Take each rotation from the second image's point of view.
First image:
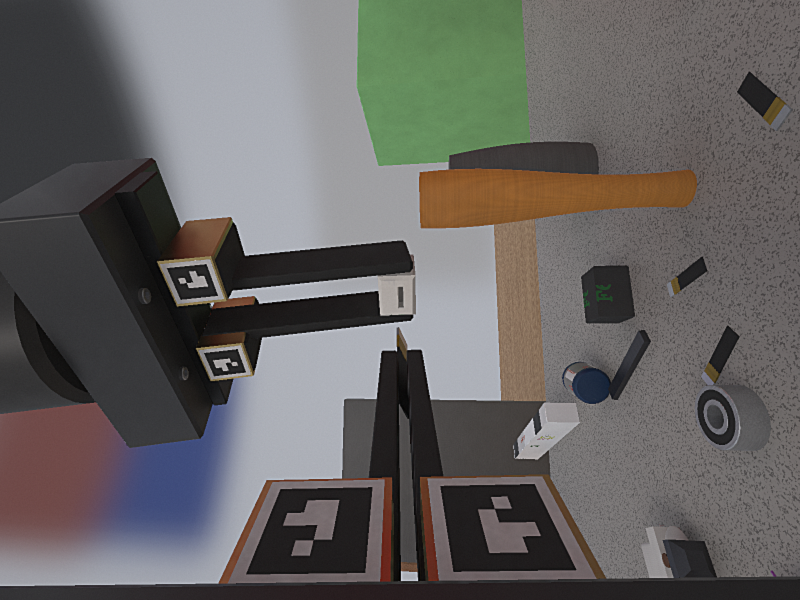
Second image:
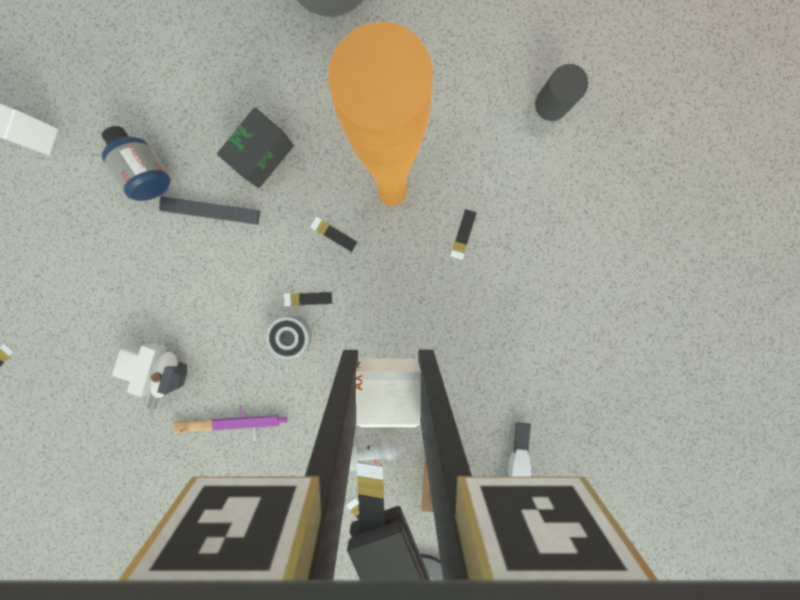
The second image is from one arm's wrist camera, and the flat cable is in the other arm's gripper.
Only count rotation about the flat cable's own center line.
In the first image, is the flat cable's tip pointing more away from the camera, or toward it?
away
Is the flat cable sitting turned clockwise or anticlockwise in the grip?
clockwise
